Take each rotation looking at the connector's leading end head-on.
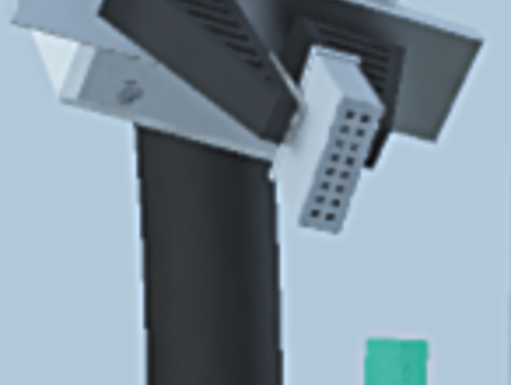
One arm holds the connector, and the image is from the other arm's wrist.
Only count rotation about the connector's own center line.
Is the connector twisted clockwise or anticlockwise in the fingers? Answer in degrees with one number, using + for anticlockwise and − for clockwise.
4.1
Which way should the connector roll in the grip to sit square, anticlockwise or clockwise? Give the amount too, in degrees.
4.1 deg clockwise
